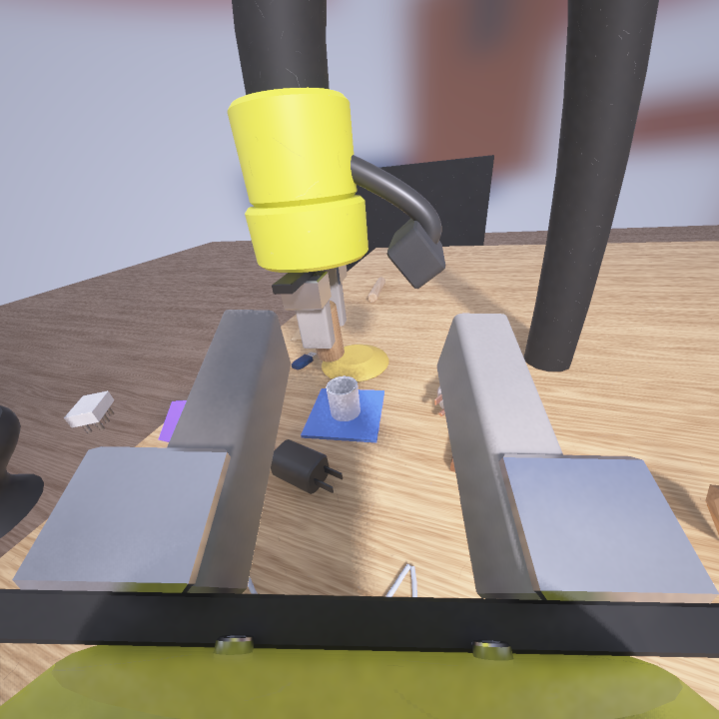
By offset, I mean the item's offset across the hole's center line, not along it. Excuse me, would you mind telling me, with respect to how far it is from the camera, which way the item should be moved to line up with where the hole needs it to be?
Nearer the camera

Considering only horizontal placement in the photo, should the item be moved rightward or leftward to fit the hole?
It should be moved rightward.

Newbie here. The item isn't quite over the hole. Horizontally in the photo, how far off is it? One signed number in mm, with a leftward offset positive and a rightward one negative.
+5.3 mm

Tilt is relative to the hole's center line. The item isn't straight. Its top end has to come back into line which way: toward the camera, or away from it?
away

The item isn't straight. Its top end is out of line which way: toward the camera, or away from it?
toward
